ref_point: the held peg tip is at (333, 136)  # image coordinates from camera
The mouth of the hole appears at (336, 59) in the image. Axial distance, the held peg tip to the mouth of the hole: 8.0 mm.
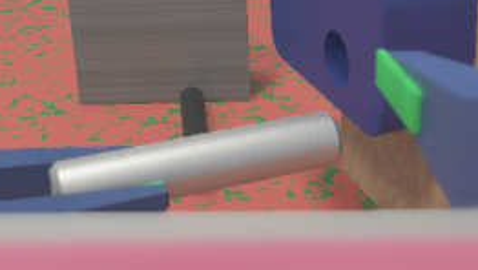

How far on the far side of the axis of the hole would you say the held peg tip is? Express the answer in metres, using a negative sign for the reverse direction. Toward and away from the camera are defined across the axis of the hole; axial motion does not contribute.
-0.006
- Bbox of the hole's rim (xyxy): [324, 30, 349, 88]
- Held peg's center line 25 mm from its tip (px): (253, 152)
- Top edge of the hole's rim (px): (330, 30)
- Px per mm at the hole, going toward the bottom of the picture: 3.3
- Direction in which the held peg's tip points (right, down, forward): [0.95, -0.15, 0.27]
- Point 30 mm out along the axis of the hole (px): (243, 75)
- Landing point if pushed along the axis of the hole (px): (358, 131)
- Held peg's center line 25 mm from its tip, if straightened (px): (254, 152)
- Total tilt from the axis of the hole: 0.4°
